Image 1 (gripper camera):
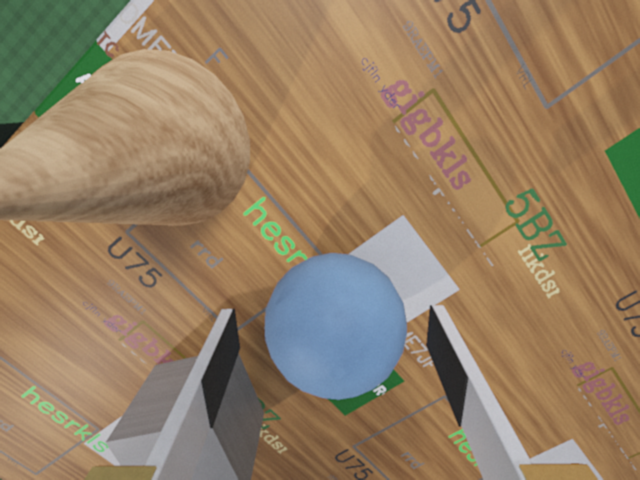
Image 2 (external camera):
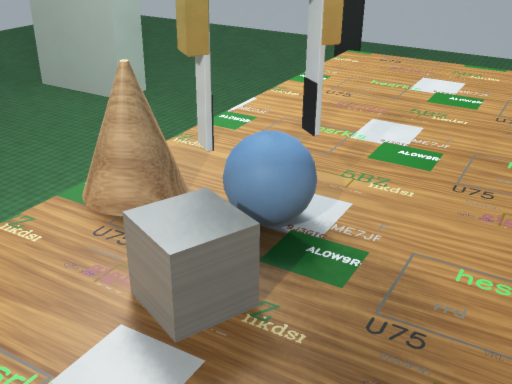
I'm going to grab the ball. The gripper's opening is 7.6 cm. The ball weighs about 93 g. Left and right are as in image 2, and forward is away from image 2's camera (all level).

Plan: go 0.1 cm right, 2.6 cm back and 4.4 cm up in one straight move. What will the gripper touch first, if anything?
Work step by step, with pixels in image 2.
Path of the gripper's tip: (260, 139) to (262, 89)
Height above the table: 5.8 cm to 10.1 cm
Nothing is in the way.
Answer: Nothing
